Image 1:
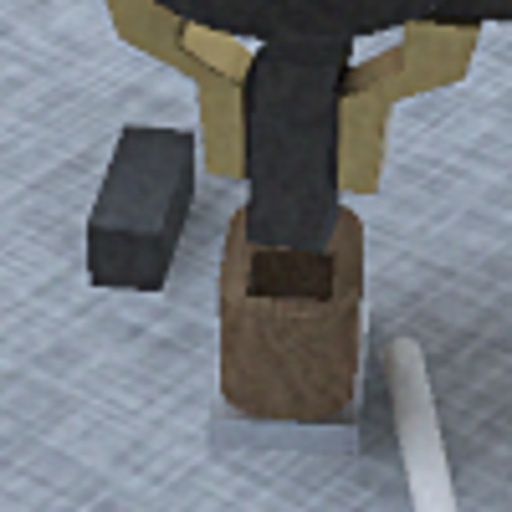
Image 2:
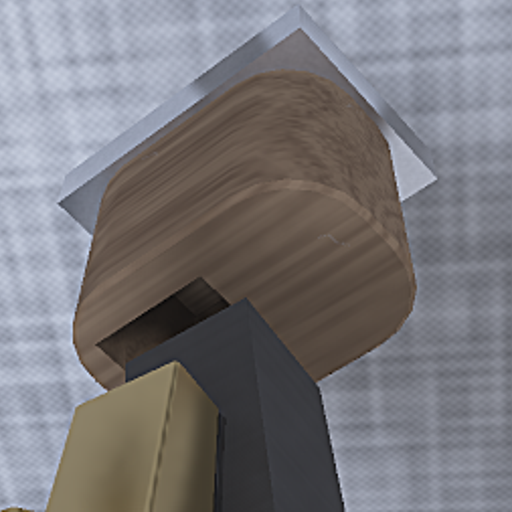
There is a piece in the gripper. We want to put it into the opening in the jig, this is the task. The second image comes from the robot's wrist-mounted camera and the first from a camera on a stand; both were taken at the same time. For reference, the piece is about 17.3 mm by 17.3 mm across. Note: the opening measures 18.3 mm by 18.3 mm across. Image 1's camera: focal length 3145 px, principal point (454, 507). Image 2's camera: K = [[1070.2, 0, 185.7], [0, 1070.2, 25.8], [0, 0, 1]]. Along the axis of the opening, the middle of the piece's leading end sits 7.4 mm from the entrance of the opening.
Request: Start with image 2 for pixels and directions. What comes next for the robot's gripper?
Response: Tilt the piece's rear end 6° left, pivoting on its leading end. Turn it 8° counterclockwise, as seen from its rear end. Move the piece 0.40 cm left and 0.42 cm to the far side. Then push it straight in.
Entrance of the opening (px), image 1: (291, 274)
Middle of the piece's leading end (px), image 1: (292, 230)
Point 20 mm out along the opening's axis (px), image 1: (291, 197)
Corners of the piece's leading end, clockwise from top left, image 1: (263, 207), (337, 219), (321, 255), (247, 242)
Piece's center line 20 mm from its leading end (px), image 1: (298, 148)
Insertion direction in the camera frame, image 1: [-0.04, 0.77, 0.63]
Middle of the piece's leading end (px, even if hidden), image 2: (223, 373)
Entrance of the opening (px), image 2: (193, 354)
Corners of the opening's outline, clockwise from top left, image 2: (95, 344), (200, 275), (292, 363), (186, 426)
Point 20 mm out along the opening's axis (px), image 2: (183, 478)
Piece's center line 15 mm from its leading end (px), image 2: (233, 470)
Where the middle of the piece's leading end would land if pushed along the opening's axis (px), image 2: (225, 331)
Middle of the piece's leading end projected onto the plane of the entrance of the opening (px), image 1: (292, 259)
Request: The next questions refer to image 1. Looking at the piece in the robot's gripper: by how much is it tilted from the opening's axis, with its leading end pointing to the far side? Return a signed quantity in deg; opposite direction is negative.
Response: -5
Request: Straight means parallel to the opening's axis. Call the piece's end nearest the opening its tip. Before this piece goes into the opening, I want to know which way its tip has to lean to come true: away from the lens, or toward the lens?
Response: Away from the lens
